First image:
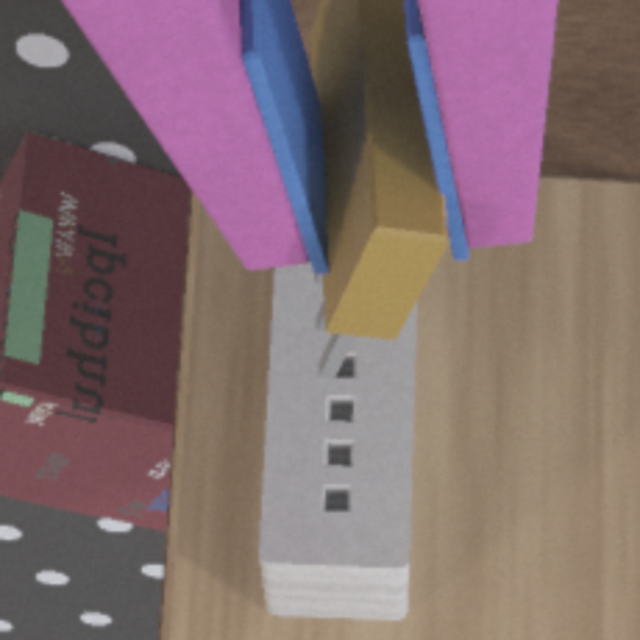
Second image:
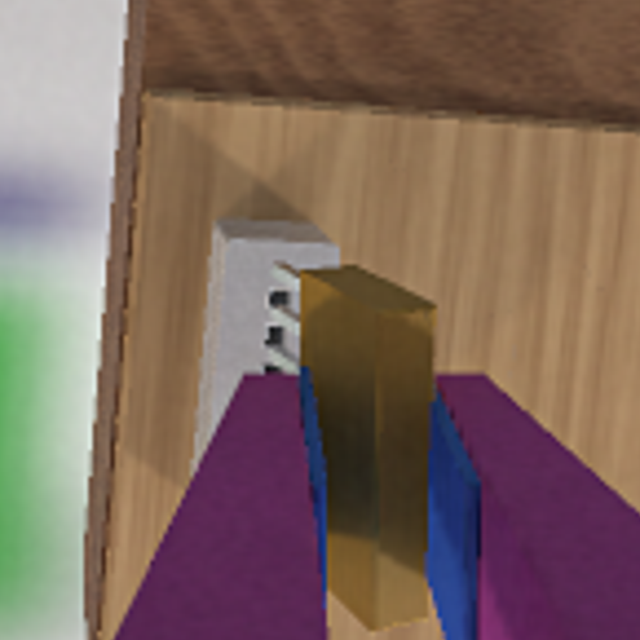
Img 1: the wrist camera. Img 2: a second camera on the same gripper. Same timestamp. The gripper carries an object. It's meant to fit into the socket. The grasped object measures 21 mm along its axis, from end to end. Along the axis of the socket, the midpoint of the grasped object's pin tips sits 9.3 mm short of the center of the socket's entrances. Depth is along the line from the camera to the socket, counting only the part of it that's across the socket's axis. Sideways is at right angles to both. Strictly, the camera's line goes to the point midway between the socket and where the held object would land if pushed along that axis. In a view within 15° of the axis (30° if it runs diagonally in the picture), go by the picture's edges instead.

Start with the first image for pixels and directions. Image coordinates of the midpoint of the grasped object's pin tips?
(320, 255)
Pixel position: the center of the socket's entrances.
(341, 386)
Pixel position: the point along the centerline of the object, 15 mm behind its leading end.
(376, 126)
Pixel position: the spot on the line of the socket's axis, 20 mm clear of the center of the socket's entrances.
(337, 229)
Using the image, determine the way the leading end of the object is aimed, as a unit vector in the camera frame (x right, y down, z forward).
[-0.36, 0.31, 0.88]
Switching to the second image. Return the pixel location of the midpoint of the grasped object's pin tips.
(277, 374)
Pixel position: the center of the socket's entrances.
(270, 394)
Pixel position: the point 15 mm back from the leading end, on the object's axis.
(365, 440)
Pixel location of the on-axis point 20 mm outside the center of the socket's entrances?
(316, 485)
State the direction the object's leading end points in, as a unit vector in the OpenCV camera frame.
[-0.41, -0.10, 0.91]
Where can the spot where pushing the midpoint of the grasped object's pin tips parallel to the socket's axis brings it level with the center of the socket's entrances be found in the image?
(259, 341)
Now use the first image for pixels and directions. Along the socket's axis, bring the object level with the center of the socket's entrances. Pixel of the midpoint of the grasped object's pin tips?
(323, 326)
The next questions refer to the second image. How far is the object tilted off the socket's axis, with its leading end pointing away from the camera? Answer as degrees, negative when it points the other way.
-7
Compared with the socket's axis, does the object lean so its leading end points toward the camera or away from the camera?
Toward
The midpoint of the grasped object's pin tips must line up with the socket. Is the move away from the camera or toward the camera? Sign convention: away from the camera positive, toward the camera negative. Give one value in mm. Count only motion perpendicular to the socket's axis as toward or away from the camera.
4.9
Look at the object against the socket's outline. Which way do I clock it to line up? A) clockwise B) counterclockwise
A
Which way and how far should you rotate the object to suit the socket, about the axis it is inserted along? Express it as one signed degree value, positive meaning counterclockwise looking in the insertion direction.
-5°
